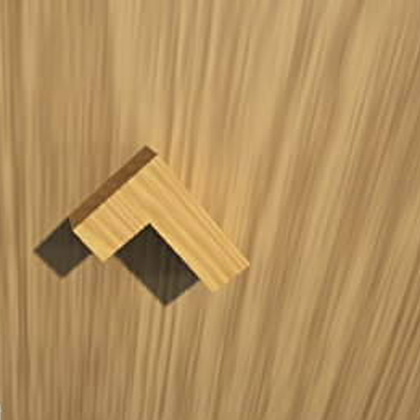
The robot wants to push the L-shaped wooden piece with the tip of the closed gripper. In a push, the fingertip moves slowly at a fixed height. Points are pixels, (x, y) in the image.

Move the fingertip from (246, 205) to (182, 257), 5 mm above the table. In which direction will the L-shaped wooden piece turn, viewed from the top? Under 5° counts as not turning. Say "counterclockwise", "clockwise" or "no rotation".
clockwise

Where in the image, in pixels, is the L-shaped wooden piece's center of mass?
(159, 219)

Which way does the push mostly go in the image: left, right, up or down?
left
